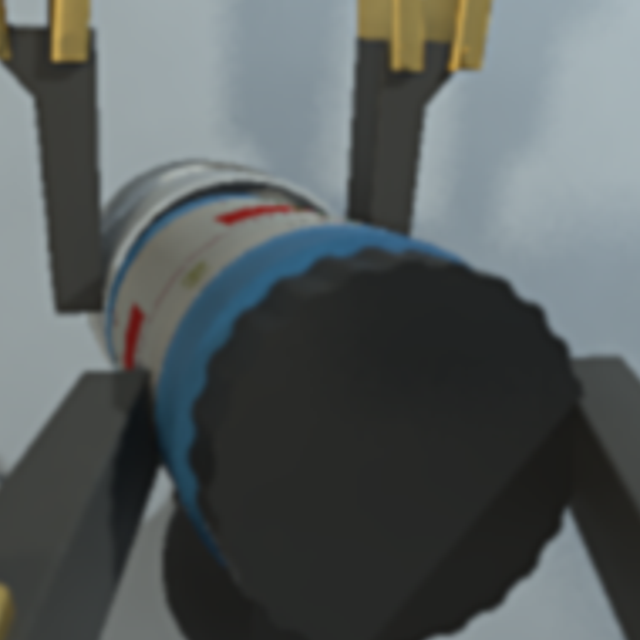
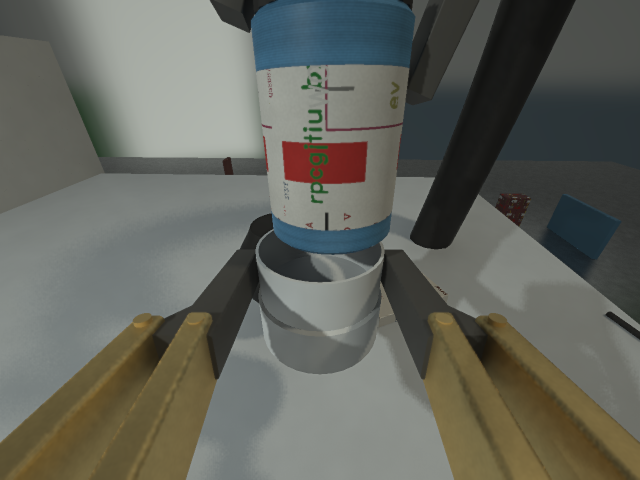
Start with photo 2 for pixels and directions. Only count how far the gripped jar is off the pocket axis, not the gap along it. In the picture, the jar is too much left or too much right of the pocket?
Too much right

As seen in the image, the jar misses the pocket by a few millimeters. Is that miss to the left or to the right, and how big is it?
To the right, 5 mm

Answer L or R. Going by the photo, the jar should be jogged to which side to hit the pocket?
L
